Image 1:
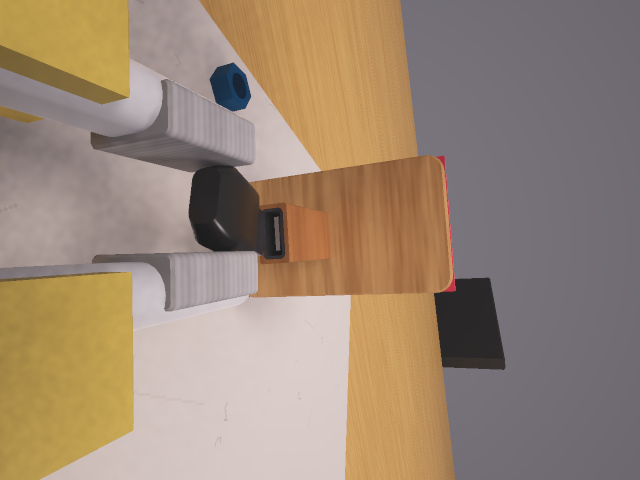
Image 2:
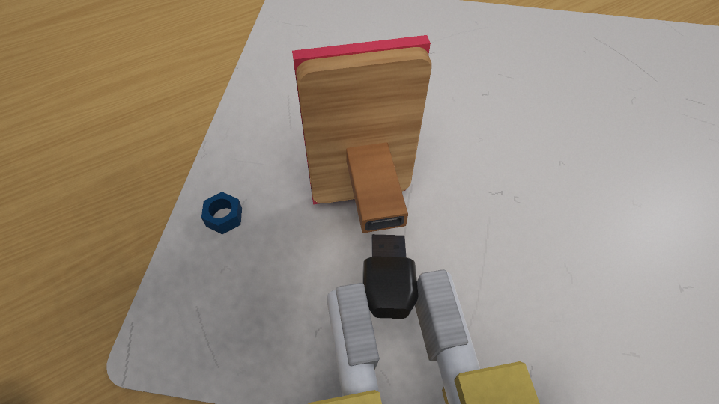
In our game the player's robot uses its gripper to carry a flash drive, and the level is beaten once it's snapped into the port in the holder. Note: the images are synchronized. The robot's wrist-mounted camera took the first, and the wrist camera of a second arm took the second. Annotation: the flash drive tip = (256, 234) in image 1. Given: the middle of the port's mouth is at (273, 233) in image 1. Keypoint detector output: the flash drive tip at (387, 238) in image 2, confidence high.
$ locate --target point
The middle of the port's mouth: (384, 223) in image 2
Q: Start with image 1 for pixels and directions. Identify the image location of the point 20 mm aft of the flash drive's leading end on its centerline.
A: (227, 212)
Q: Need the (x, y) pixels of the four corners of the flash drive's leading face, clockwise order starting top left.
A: (250, 213), (265, 213), (262, 256), (246, 255)
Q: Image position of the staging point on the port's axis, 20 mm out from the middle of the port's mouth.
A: (232, 230)
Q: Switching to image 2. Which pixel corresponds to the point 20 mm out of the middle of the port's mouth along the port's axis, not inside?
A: (397, 272)
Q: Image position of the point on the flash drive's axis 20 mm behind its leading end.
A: (389, 283)
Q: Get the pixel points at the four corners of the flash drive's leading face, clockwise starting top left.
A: (371, 233), (404, 234), (403, 242), (371, 241)
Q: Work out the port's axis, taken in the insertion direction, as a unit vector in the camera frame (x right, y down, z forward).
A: [-0.19, -0.83, 0.53]
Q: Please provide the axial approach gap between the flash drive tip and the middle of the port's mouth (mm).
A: 5.0
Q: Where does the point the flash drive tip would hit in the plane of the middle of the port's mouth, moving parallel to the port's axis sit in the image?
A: (384, 226)
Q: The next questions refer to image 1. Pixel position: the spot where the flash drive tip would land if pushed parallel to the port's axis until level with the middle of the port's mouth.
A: (265, 235)
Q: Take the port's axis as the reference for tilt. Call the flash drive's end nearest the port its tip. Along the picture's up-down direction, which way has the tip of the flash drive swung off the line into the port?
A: Downward
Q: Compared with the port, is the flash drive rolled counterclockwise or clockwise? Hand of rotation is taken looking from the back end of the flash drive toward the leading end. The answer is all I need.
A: Clockwise
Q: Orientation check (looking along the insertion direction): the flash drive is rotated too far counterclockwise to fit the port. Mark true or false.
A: False
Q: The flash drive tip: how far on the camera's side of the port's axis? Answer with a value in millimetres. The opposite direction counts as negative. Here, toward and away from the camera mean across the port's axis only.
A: -2.5
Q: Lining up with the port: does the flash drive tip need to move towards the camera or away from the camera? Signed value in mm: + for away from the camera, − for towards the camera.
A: -2.5
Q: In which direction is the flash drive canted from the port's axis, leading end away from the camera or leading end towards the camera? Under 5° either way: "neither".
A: Away
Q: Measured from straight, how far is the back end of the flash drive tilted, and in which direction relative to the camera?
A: 11°, toward the camera
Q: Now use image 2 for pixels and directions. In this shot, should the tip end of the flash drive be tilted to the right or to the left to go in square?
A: It should be tilted to the left.
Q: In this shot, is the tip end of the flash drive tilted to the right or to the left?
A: It's tilted to the right.
